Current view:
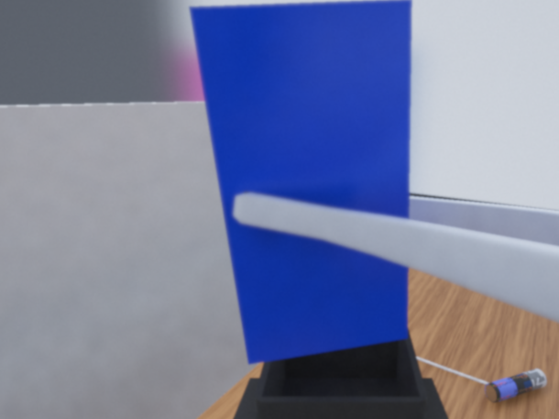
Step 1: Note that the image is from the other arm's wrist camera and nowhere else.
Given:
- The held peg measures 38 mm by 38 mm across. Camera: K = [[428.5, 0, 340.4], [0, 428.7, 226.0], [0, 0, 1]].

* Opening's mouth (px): (340, 350)
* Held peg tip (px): (318, 307)
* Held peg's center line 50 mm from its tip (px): (304, 123)
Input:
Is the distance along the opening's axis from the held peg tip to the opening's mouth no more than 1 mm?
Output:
No
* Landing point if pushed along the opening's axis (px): (319, 349)
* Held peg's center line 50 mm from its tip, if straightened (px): (315, 120)
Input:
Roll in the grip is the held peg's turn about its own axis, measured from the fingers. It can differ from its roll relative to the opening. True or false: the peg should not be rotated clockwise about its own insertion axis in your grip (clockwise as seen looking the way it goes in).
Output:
False
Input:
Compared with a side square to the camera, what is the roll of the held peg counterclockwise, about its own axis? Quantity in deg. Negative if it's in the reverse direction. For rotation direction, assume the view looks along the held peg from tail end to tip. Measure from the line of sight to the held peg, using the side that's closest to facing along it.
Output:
6
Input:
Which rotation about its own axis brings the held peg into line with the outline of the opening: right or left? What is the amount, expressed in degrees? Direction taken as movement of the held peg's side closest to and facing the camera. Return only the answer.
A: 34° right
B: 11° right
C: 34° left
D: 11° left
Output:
D
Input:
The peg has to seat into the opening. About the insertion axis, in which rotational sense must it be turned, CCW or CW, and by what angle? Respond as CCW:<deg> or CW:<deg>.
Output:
CW:11
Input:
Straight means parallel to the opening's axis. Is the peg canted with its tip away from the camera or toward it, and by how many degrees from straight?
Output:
Tip away from the camera, 5°
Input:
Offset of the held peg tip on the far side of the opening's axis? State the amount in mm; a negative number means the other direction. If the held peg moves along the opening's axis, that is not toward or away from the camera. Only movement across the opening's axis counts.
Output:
0.7
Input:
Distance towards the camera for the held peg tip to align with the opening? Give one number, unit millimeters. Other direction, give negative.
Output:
0.7
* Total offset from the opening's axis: 6.1 mm
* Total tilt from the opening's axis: 6°
